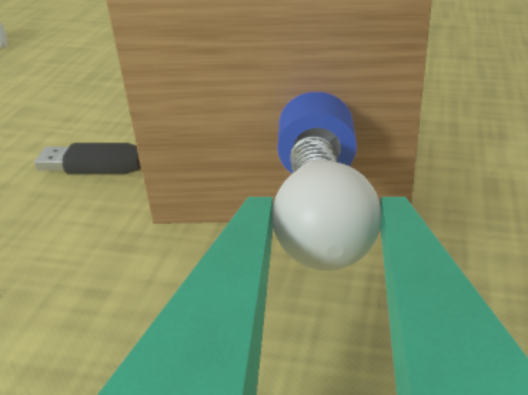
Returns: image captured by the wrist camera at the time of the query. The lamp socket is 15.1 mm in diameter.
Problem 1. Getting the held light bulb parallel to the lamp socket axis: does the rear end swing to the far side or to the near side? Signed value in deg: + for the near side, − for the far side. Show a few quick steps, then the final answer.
Leading end at (312, 154)
30 mm back along its center line: (326, 213)
If it were straight, that would be at (313, 214)
The difference has a component of 0.0 px to the near side
At about 2.95 px/mm, that's 0.0 / 2.95 = 0.0 mm
Its rear end leans asin(0.0 / 30) = 0° that way
Answer: 0

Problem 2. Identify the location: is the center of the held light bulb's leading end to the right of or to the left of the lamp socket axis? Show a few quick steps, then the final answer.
Leading end at (312, 154), lamp socket at (317, 148)
Gap along the axis ≈ 3.3 mm
Pushed straight in, it lands at (311, 148)
Its miss has a component of 5.1 px left
Scale that way ≈ 3.19 px/mm
Offset = 5.1 / 3.19 = 1.6 mm
Answer: Left

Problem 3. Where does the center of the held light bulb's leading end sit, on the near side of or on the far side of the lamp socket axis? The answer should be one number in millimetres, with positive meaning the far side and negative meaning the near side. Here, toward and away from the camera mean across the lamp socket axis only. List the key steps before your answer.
Leading end at (312, 154), lamp socket at (317, 148)
Gap along the axis ≈ 3.3 mm
Pushed straight in, it lands at (311, 148)
Its miss has a component of 0.1 px to the far side
Scale that way ≈ 2.71 px/mm
Offset = 0.1 / 2.71 = 0.0 mm
Answer: 0.0

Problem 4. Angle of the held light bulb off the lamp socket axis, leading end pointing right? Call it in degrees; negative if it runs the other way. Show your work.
Leading end at (312, 154)
30 mm back along its center line: (326, 213)
If it were straight, that would be at (313, 214)
The difference has a component of 12.2 px right
At about 3.73 px/mm, that's 12.2 / 3.73 = 3.3 mm
Its rear end leans asin(3.3 / 30) = 6° that way, so its leading end points left
Answer: -6
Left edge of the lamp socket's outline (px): (293, 149)
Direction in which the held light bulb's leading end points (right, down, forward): [-0.15, -0.56, 0.82]
